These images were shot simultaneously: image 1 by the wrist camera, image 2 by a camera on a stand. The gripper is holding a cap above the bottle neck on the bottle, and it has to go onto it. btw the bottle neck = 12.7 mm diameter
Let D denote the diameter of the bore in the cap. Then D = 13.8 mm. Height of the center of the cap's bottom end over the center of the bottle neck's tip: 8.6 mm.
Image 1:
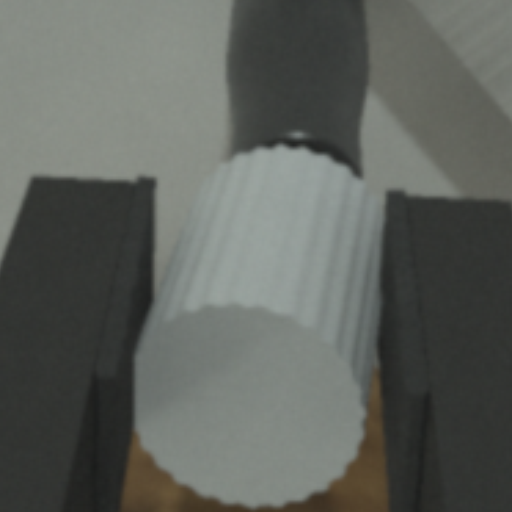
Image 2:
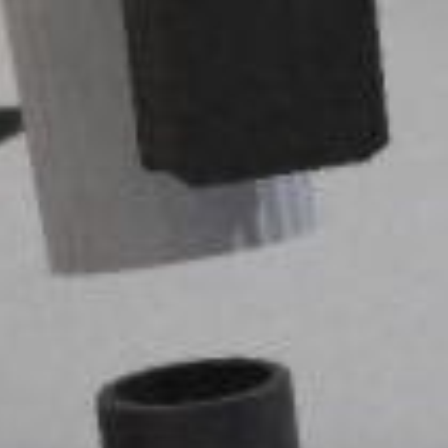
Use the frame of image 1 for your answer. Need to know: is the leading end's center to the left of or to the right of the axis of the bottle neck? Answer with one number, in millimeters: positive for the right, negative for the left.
-1
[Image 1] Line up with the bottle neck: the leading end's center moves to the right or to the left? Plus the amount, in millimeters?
Right, 1 mm
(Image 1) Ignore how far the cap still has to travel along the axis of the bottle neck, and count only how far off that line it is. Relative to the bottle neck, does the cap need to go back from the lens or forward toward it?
Back from the lens, 1 mm.
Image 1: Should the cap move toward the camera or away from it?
away
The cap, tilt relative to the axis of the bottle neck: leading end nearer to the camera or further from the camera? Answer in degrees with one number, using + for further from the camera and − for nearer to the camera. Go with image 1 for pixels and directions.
-1
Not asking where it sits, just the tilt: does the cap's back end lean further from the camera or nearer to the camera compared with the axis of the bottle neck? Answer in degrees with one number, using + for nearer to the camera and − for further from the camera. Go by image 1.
-1
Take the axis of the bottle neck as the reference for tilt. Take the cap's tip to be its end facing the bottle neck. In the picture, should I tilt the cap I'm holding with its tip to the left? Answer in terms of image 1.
Yes
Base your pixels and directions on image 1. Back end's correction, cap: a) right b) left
a
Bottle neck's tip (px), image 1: [295, 196]
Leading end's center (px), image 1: [287, 237]
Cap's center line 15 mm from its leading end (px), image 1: [260, 341]
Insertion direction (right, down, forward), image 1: [0.04, -0.33, 0.94]
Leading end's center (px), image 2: [186, 248]
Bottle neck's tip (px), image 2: [193, 382]
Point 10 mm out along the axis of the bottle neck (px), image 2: [174, 230]
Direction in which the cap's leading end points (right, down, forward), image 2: [0.17, 0.98, 0.09]
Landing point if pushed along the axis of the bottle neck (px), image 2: [203, 378]
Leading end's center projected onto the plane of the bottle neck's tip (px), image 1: [289, 188]
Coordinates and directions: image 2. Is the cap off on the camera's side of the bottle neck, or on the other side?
the other side
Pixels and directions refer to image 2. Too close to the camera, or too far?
Too far.
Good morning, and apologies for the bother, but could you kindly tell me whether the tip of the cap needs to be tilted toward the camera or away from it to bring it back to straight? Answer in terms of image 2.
Away
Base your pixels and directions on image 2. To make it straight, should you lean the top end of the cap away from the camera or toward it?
toward
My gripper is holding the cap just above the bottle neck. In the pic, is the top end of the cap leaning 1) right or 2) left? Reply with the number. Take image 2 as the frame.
2
